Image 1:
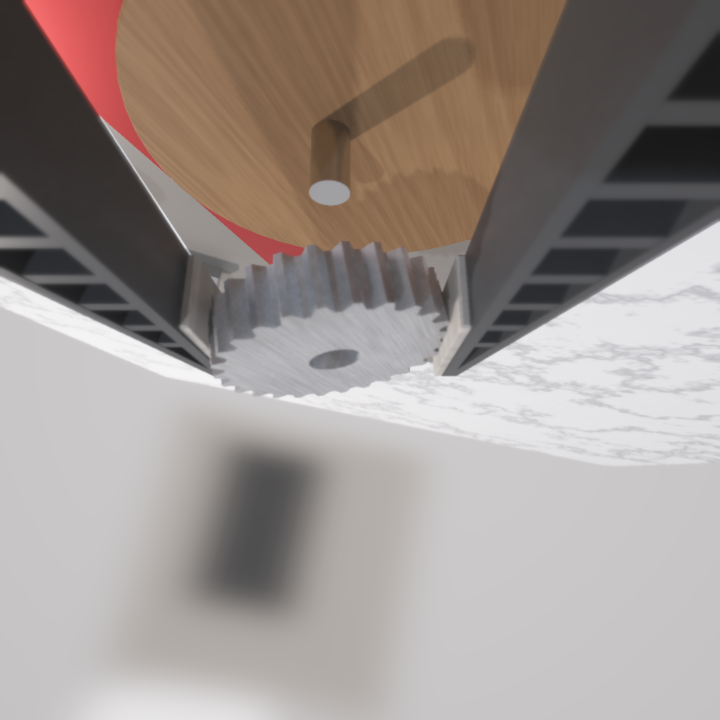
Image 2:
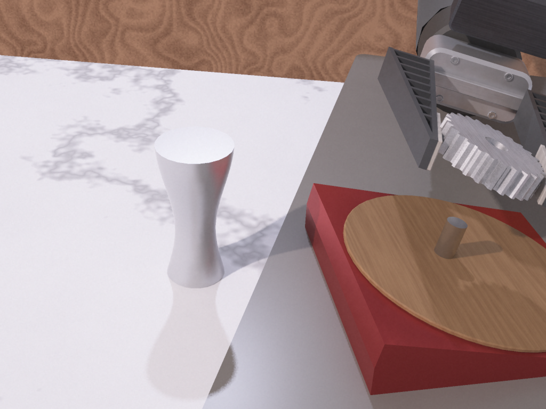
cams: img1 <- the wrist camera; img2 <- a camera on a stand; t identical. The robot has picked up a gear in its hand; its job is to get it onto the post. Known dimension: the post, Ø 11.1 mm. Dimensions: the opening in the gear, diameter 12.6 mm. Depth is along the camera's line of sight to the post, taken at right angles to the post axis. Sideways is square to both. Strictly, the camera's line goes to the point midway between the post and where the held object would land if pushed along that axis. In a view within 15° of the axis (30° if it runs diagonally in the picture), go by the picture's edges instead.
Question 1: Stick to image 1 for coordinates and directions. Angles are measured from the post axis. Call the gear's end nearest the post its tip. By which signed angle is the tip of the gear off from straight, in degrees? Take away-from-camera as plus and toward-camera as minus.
+4.4°
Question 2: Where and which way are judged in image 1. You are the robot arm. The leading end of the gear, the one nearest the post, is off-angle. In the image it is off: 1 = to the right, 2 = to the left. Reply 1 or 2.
2
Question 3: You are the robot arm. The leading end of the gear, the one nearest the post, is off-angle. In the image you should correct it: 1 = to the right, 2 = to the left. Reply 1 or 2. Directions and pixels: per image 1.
1
